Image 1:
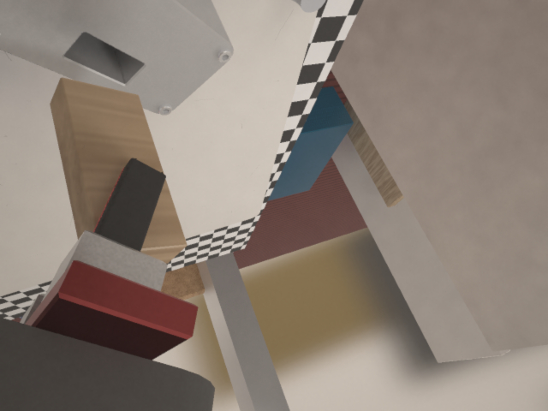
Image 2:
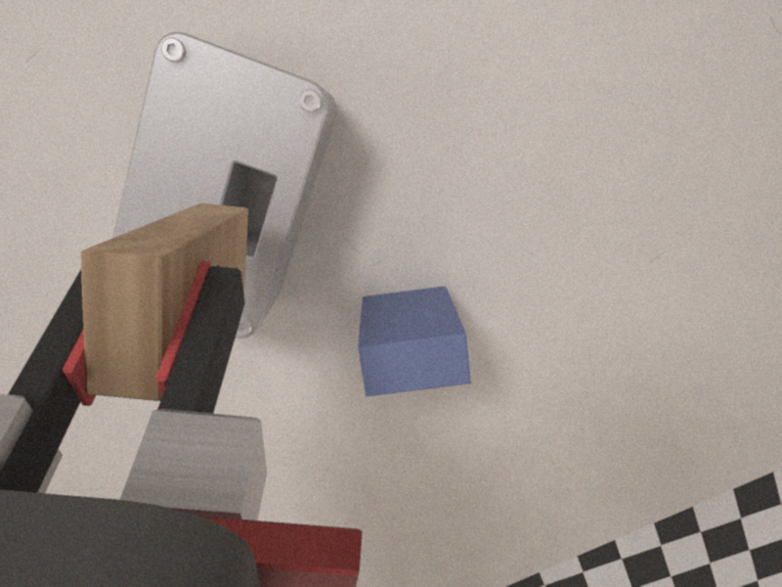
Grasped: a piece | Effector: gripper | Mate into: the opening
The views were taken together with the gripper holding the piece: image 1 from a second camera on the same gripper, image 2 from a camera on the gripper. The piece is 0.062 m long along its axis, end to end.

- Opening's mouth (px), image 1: (106, 61)
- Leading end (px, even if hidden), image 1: (96, 98)
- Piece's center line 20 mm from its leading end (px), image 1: (108, 144)
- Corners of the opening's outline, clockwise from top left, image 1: (84, 32), (145, 65), (125, 85), (63, 57)
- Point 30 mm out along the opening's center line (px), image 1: (124, 122)
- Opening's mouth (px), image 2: (243, 211)
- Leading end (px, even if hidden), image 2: (222, 252)
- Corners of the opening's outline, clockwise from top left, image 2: (233, 161), (277, 177), (253, 257), (211, 243)
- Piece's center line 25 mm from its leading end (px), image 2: (192, 275)
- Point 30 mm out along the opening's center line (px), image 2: (217, 227)
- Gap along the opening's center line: 22 mm
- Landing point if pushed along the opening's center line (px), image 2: (240, 237)
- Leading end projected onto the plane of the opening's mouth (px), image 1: (84, 54)
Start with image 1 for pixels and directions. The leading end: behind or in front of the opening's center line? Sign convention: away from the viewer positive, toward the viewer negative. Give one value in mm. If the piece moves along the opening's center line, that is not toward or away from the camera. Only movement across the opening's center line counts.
-5
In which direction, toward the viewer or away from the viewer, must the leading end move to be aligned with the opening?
Away
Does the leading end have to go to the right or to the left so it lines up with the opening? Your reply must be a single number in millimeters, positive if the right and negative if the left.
+7
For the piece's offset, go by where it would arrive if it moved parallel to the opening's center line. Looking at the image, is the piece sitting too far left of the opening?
Yes
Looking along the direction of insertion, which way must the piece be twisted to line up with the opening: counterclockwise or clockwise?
clockwise
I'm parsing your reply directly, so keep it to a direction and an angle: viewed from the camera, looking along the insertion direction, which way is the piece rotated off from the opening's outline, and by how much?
counterclockwise 13°
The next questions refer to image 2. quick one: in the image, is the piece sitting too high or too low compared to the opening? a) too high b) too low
b
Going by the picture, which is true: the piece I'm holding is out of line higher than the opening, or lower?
lower
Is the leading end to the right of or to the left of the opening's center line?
Left
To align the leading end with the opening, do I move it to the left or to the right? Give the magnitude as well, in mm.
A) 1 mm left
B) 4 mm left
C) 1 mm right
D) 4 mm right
C
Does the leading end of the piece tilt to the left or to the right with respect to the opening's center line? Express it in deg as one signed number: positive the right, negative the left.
+1
